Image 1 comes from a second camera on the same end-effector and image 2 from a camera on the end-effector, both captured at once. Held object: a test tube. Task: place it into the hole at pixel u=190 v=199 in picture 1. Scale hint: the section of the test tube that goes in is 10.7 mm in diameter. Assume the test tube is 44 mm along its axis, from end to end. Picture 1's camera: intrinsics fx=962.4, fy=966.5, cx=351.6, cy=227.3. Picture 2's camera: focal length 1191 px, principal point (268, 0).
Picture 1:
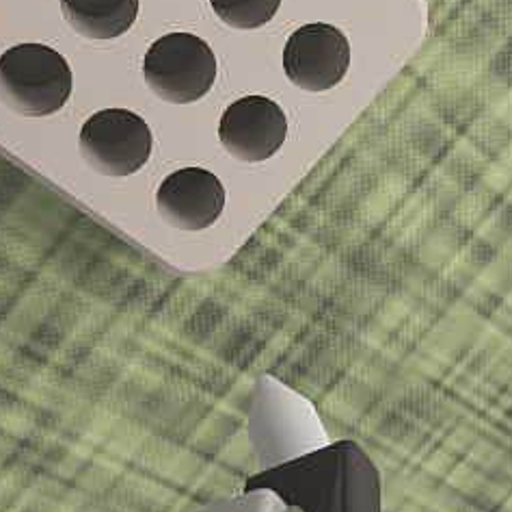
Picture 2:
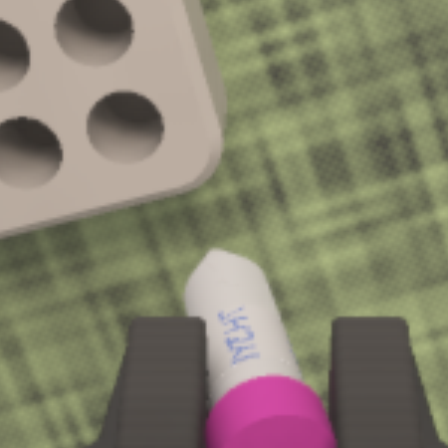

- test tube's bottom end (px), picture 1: (263, 380)
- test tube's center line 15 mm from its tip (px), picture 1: (292, 447)
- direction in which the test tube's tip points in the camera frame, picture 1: [-0.35, -0.53, 0.77]
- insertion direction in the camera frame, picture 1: [-0.29, -0.39, 0.88]
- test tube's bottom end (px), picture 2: (215, 257)
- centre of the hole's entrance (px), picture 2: (125, 127)
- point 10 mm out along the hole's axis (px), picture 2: (117, 150)
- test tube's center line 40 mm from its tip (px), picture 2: (270, 443)
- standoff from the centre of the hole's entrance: 38.7 mm
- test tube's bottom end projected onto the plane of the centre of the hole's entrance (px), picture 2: (226, 150)
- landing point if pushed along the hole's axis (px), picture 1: (222, 274)

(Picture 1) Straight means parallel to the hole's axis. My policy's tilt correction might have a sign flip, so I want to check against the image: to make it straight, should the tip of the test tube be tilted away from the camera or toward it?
The tip should be tilted away from the camera.

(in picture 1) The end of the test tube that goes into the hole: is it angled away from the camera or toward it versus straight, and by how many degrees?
Toward the camera, 10.4°

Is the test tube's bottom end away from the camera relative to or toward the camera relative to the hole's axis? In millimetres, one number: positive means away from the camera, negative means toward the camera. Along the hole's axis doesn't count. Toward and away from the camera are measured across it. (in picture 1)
17.0

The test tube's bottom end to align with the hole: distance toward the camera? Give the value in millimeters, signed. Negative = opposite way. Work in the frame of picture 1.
17.0
